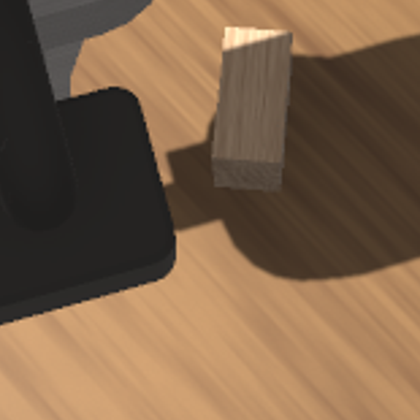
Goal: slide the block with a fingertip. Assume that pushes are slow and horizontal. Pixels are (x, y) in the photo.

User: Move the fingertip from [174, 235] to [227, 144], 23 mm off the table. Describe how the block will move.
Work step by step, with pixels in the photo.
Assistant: In the photo, it goes mostly up.
The center of mass is at [253, 109]. Projected to the push's height, it's at [252, 100].
The push's line passes through the center of mass.
Pushing up, through the center of mass, slides it with almost no turn.
Answer: It slides along with almost no turn.
